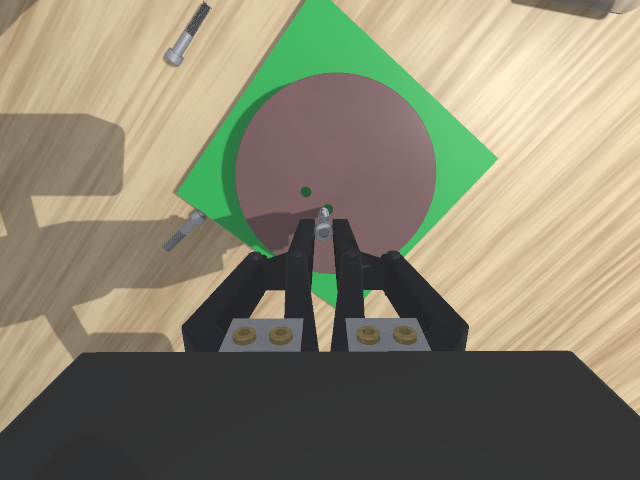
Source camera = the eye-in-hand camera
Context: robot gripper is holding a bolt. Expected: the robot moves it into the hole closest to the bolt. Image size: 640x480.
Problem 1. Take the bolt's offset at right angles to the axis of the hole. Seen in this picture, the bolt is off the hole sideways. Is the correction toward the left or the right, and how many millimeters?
Toward the right, 2.4 mm
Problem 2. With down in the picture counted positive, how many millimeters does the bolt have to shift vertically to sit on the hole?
-1.0 mm
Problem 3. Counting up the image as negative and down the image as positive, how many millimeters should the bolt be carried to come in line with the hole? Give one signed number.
-1.0 mm
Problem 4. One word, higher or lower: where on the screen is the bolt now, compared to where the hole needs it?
lower
